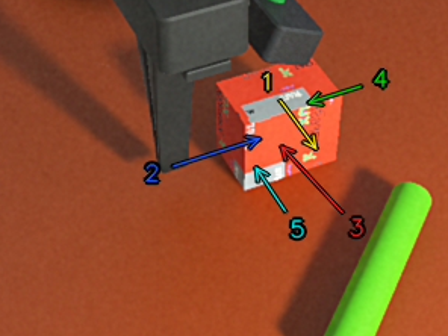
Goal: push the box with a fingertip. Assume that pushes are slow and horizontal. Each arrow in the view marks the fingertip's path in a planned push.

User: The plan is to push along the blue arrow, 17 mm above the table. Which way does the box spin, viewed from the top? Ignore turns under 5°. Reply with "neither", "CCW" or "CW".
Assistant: neither
